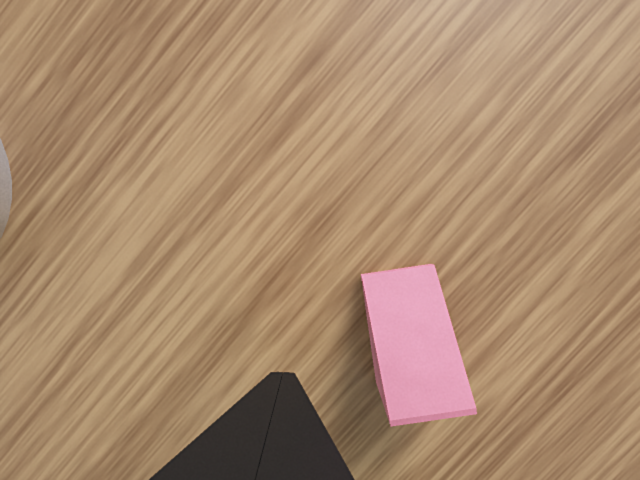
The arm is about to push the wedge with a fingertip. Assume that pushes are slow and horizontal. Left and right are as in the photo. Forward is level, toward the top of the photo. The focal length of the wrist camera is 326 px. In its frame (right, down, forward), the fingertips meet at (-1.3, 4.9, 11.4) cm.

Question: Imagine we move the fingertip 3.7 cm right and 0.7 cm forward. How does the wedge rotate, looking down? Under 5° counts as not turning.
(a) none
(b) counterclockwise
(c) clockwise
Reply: a
